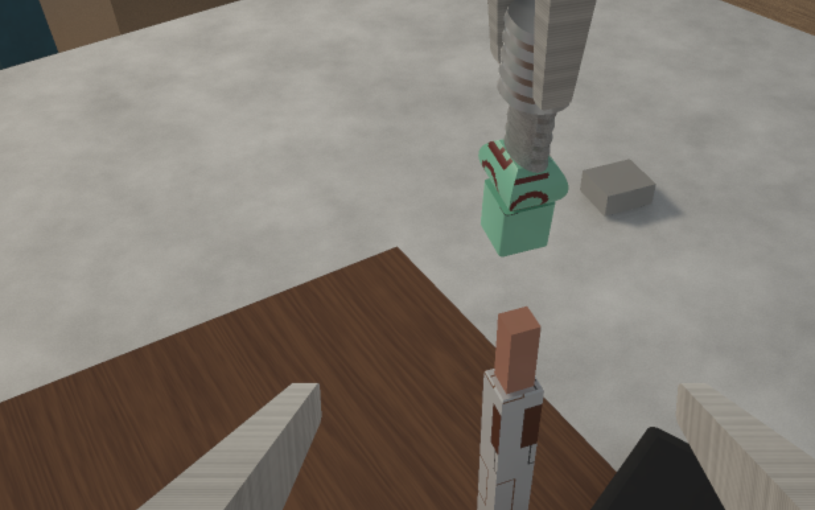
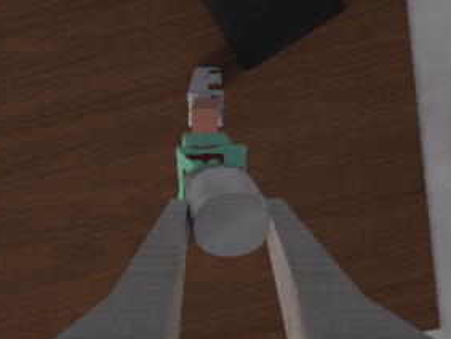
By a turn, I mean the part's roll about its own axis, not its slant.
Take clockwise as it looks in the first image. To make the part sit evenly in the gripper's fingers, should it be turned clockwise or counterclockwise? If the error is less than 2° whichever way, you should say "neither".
neither
